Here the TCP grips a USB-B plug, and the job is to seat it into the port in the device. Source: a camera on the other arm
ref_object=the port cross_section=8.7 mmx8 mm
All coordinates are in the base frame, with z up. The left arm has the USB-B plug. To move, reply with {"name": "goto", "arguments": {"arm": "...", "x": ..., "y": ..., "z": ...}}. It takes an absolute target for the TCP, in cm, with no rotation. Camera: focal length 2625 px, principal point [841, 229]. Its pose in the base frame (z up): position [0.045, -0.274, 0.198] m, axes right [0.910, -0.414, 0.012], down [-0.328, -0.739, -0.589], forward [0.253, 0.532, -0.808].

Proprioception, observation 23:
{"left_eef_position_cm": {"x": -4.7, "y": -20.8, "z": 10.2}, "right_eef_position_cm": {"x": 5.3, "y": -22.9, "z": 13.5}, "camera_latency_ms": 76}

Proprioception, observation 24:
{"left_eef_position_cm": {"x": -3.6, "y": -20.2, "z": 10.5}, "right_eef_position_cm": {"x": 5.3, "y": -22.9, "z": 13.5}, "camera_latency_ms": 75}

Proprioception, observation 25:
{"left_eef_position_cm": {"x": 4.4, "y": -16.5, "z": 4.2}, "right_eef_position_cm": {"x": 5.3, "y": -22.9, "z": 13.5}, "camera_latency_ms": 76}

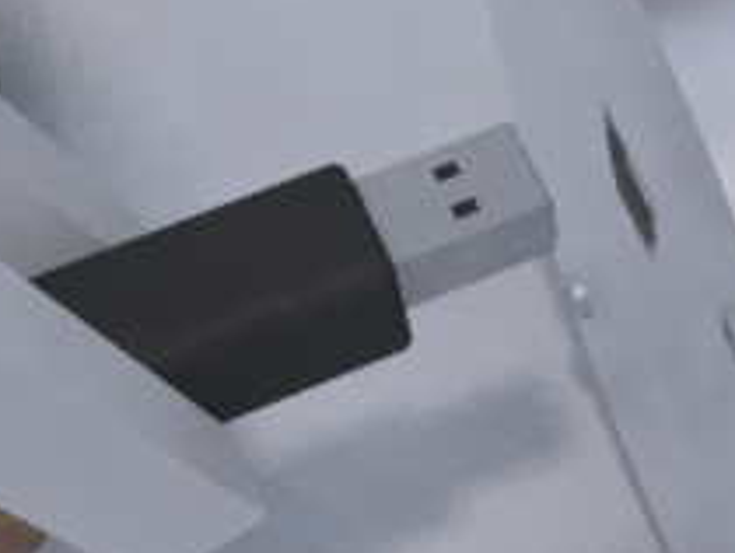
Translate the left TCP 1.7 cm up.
{"name": "goto", "arguments": {"arm": "left", "x": 4.4, "y": -16.5, "z": 5.9}}
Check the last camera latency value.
76 ms
